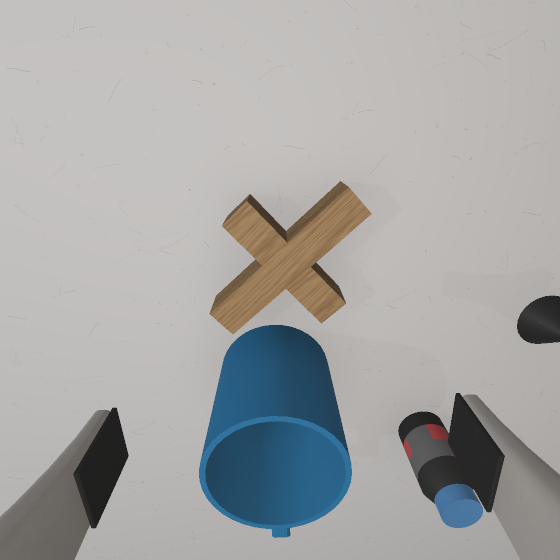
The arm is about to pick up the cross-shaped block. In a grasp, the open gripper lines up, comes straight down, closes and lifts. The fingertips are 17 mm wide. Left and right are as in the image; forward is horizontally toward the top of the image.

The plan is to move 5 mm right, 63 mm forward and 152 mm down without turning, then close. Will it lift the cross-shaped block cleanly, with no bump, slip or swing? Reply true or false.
false
